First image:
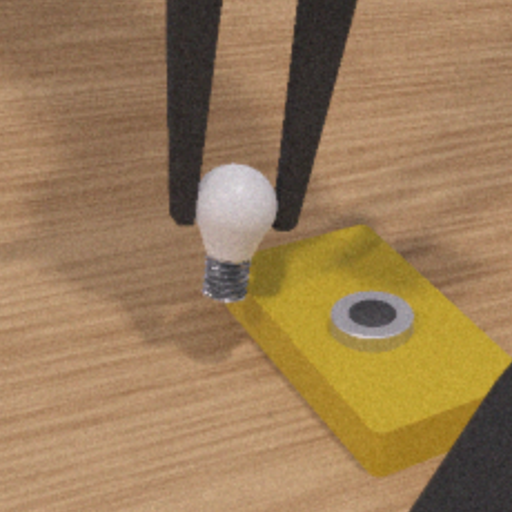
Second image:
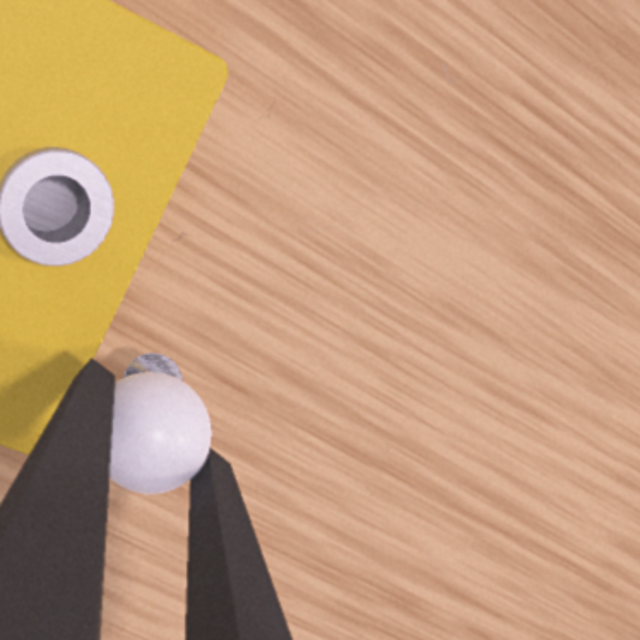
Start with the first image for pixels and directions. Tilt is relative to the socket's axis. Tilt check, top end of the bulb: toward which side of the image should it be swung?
Left

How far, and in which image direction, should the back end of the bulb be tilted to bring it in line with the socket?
8° to the left

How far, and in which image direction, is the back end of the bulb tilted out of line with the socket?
8° to the right

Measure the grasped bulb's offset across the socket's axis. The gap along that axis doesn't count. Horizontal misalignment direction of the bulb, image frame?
left

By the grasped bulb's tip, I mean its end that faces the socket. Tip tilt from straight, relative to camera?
14° toward the camera.

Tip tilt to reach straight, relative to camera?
14° away from the camera.

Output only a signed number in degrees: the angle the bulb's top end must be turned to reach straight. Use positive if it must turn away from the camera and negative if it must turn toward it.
-14
